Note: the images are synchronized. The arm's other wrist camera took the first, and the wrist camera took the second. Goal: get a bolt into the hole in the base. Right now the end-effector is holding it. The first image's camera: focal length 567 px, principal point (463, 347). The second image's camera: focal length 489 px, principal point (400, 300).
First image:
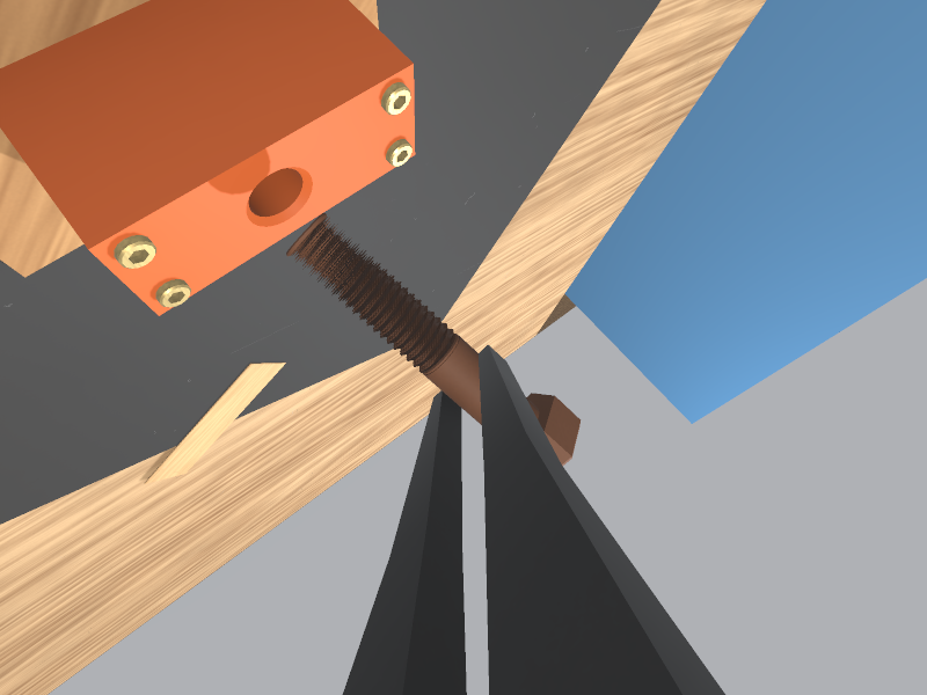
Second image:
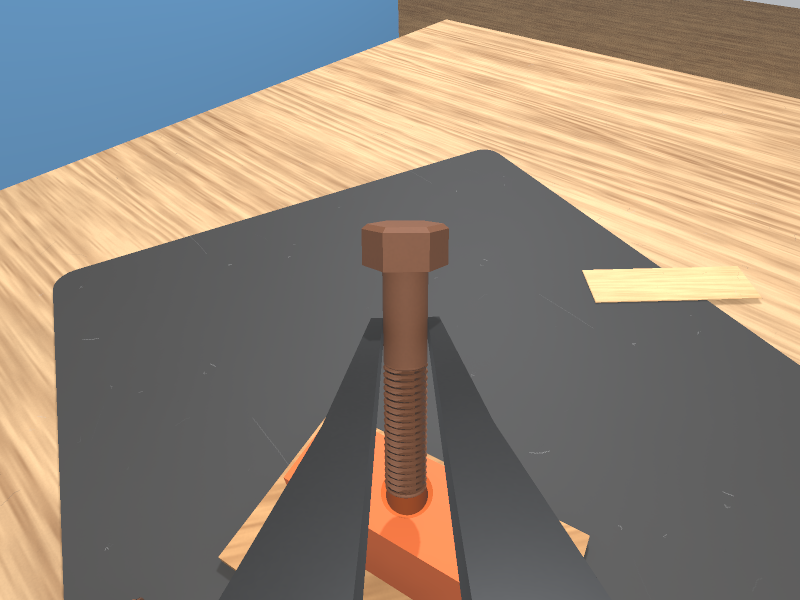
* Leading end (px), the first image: (304, 232)
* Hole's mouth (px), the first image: (280, 197)
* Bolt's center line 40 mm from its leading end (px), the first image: (447, 360)
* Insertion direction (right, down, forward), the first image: [-0.65, -0.73, 0.23]
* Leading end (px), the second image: (405, 486)
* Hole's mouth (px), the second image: (406, 491)
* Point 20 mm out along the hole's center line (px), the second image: (406, 460)
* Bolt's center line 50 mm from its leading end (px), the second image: (405, 317)
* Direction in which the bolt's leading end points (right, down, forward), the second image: [0.00, 0.97, 0.25]
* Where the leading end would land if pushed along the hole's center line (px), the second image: (406, 504)
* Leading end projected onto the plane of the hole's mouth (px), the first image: (269, 192)
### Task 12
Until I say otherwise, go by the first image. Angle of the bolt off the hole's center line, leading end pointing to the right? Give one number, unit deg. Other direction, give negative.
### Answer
-7.8
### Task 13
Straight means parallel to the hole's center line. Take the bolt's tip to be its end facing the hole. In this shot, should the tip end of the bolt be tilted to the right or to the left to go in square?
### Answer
It should be tilted to the right.
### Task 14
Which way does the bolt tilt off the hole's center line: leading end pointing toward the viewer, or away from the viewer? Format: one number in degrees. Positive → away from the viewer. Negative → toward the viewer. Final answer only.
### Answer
-29.2
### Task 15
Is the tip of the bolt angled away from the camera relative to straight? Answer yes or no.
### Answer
no
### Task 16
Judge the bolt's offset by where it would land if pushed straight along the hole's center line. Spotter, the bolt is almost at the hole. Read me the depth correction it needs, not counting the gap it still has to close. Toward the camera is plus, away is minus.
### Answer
-3.6 mm
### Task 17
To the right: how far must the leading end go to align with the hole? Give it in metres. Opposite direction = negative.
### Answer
0.0009
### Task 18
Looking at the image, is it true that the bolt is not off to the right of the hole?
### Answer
Yes
